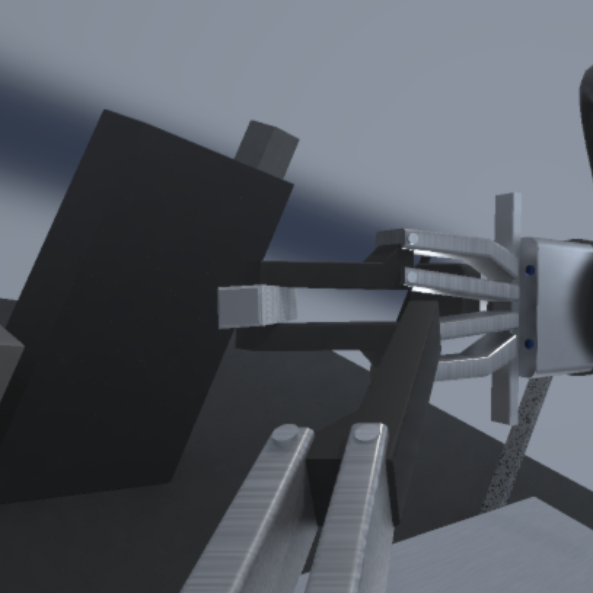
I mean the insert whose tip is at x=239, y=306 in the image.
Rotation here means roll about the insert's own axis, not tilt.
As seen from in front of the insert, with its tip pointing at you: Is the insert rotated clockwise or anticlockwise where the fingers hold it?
anticlockwise
